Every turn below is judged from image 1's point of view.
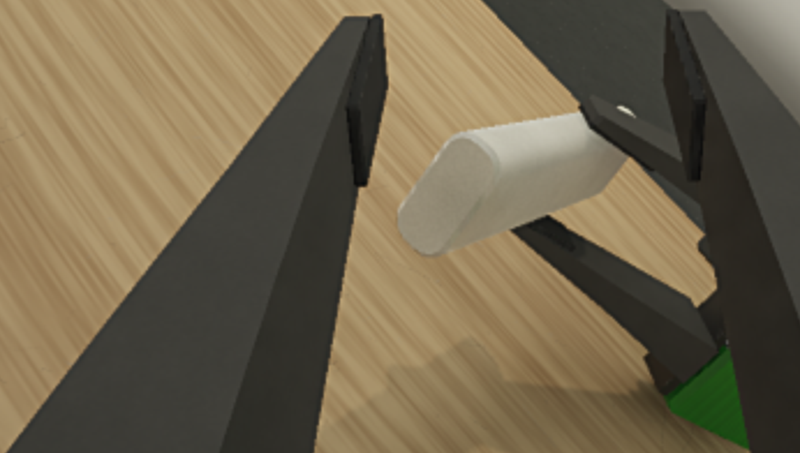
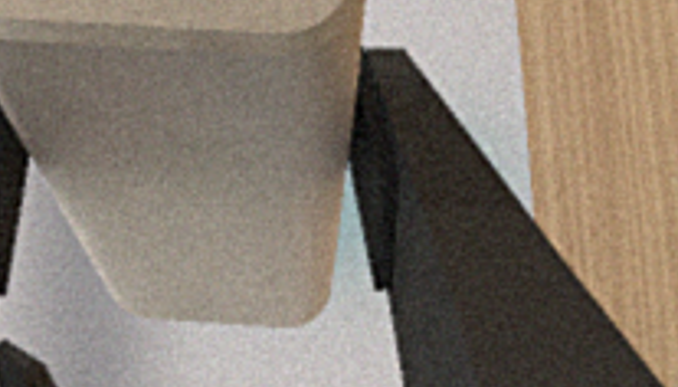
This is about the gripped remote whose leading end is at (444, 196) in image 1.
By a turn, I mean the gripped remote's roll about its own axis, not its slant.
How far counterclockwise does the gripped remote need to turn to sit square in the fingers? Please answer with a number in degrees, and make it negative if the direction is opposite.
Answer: -6

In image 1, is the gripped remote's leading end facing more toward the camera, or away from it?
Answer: Toward
